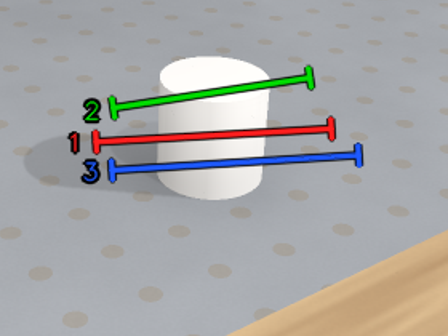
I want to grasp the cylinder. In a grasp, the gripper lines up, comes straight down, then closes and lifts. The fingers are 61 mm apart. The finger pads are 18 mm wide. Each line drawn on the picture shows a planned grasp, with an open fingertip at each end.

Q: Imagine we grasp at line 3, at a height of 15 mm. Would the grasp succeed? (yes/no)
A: no
